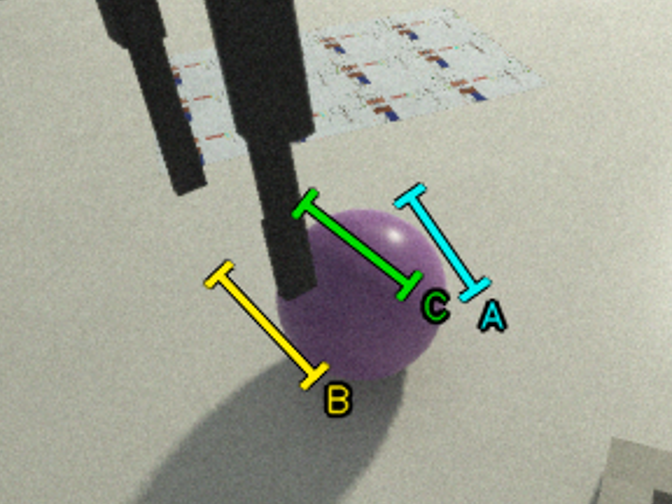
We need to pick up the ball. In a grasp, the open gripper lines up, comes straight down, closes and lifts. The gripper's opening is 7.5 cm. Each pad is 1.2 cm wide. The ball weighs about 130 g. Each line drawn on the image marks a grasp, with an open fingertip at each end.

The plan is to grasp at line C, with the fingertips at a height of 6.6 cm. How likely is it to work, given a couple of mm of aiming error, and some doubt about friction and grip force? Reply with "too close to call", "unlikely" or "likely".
unlikely
